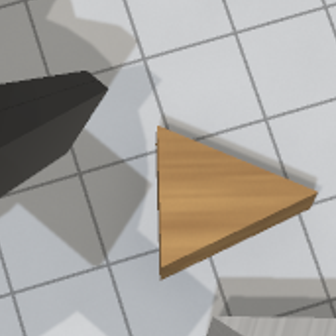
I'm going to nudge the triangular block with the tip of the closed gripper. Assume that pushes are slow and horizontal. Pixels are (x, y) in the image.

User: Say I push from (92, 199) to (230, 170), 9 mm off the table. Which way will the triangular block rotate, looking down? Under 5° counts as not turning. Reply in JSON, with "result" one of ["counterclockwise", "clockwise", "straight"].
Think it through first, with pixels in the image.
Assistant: In the image, it goes mostly right.
The center of mass is at (210, 202).
The push's line passes above the center of mass.
Pushing right, above the center of mass, turns it clockwise.
Answer: {"result": "clockwise"}
